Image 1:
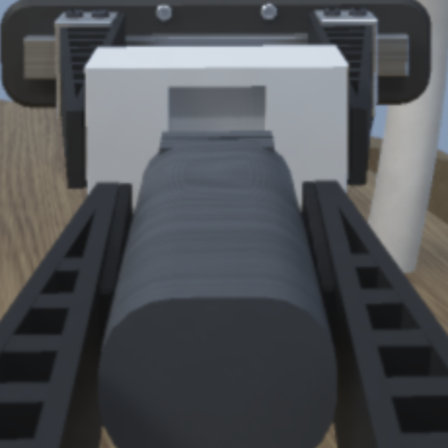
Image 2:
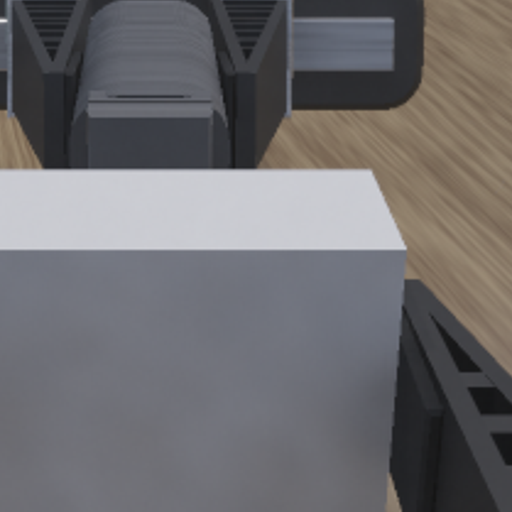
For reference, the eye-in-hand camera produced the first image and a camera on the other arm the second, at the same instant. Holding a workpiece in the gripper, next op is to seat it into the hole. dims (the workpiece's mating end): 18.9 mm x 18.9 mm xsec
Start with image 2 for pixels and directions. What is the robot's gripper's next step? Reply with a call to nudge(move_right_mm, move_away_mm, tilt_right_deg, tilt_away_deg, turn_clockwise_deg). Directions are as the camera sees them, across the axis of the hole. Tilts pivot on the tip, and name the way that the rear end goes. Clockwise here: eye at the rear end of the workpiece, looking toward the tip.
nudge(0.0, 0.5, 0, 0, 0)
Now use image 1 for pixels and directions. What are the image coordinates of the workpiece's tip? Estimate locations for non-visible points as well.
(217, 182)
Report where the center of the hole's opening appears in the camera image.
(217, 134)
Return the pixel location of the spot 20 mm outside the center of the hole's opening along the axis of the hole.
(217, 168)
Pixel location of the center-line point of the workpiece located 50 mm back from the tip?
(217, 338)
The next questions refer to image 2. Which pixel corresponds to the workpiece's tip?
(149, 171)
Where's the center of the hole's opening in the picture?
(150, 273)
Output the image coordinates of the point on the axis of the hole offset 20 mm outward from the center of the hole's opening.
(149, 200)
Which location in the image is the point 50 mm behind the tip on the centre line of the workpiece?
(149, 60)
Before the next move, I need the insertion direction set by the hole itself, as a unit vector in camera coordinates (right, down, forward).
[0.00, 0.30, -0.95]
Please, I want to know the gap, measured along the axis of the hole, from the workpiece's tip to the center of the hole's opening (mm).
28.3 mm
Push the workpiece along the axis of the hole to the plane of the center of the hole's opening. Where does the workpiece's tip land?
(149, 269)
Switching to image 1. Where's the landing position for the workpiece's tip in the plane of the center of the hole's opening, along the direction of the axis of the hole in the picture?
(217, 132)
